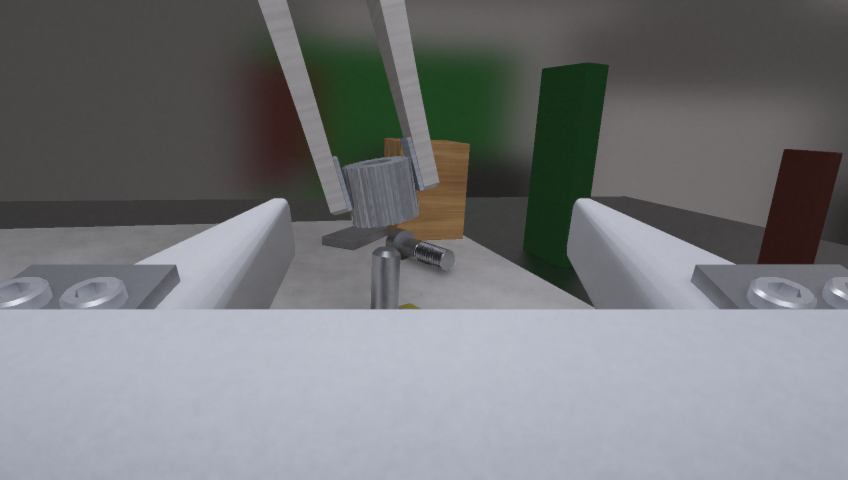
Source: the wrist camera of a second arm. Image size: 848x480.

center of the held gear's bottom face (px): [386, 218]
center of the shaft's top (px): [386, 248]
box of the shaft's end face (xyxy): [376, 246, 396, 251]
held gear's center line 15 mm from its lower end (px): [379, 181]
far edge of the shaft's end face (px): [386, 246]
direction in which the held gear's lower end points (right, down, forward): [0.15, 0.95, 0.28]
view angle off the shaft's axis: 75 degrees
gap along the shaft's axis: 11.6 mm
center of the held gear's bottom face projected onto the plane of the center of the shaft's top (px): [385, 246]

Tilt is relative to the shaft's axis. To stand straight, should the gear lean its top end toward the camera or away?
away

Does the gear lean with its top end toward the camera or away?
toward
